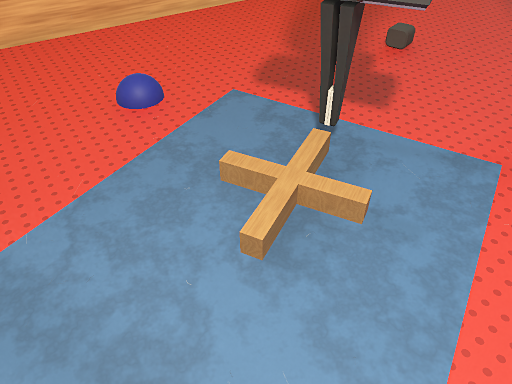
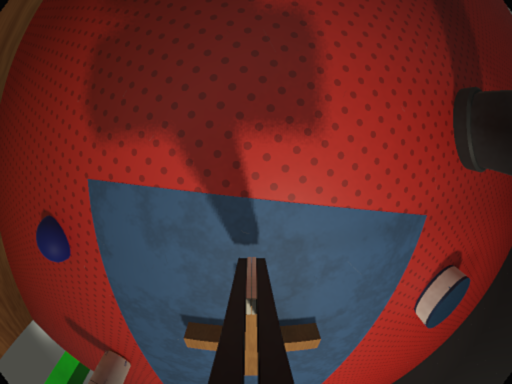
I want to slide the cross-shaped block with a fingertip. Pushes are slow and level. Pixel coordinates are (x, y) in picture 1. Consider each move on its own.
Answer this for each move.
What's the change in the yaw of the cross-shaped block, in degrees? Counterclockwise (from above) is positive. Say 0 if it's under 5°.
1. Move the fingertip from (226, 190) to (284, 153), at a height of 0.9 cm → -43
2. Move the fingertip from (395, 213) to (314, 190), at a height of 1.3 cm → 0
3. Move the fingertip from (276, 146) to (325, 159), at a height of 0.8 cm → -21
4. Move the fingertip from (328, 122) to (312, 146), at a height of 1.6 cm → 0
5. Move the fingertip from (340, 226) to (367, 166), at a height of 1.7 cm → 40
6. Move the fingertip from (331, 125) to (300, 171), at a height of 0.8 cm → 0
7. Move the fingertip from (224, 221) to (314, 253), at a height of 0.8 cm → 37
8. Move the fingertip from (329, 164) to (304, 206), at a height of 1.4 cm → -22
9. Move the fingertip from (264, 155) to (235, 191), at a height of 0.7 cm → 29
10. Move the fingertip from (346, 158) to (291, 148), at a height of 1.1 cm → 25
